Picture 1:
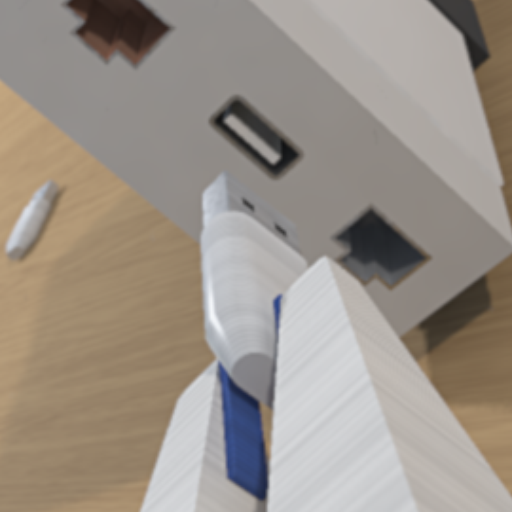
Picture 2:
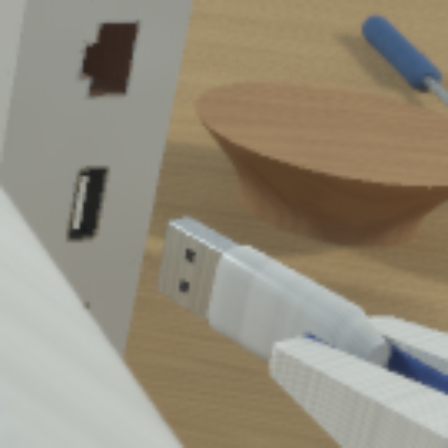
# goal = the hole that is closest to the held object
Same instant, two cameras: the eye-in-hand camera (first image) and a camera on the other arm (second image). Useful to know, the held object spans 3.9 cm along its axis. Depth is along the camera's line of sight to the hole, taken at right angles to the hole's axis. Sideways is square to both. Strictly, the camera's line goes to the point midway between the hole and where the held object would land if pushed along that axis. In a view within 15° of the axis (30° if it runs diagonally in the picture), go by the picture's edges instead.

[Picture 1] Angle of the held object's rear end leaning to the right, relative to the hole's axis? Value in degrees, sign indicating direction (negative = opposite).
5
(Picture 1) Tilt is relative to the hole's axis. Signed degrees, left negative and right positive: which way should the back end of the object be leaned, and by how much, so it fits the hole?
-5°
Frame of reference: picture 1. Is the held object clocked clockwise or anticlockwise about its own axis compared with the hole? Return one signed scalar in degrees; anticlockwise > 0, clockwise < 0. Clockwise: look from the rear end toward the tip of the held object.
2
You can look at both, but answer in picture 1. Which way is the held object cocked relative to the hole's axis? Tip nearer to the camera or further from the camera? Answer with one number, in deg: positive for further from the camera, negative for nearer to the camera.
4
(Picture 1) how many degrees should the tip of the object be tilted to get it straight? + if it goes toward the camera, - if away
+4°
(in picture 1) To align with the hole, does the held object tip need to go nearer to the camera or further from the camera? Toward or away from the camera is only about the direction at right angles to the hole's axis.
Further
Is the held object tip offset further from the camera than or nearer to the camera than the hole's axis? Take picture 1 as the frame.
Nearer
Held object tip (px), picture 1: (249, 209)
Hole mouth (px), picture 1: (256, 138)
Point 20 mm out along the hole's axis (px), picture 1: (252, 210)
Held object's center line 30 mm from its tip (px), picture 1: (265, 336)
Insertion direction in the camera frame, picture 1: [0.09, -0.59, 0.80]
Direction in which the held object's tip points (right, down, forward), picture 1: [0.00, -0.53, 0.85]
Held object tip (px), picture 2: (171, 253)
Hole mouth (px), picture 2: (87, 204)
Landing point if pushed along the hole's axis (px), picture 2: (91, 198)
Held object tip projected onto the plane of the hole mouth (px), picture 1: (254, 131)
